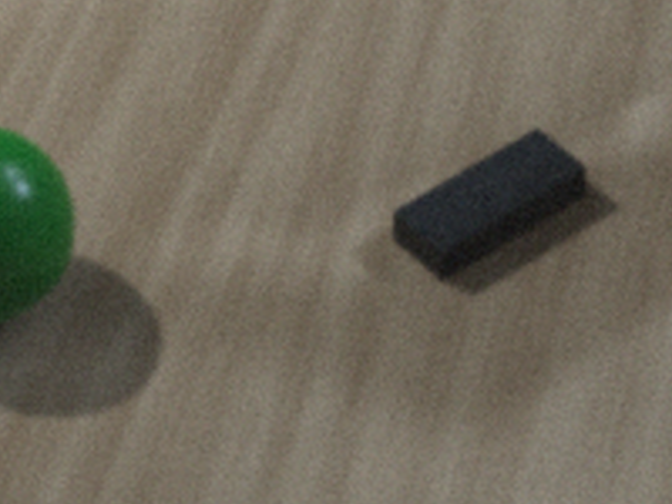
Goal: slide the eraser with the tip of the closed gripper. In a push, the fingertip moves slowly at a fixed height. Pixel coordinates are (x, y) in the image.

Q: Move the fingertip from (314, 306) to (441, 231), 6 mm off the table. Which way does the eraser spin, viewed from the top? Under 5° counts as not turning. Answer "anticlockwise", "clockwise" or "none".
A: none
